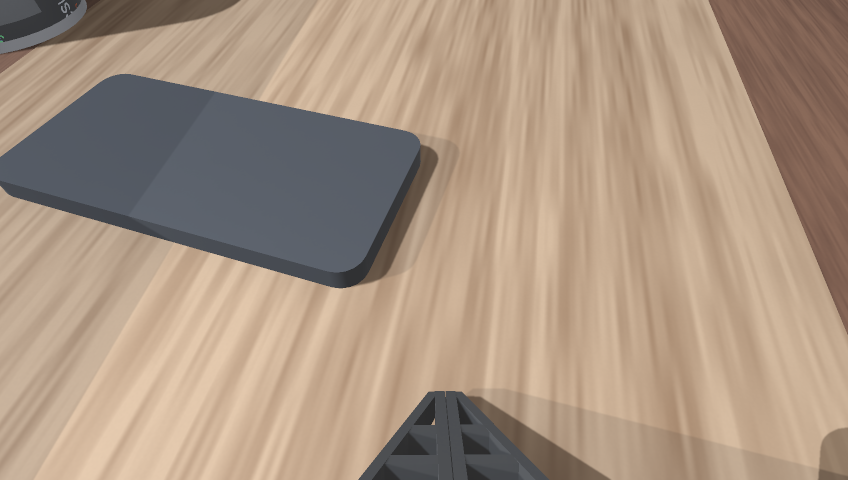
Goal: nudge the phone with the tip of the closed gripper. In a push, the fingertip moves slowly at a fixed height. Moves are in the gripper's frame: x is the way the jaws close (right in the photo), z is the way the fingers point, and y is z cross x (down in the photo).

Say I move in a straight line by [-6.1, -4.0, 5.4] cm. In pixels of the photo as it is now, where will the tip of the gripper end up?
[258, 205]

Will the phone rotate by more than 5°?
Yes

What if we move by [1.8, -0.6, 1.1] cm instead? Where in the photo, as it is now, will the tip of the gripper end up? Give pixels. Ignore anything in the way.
[511, 358]
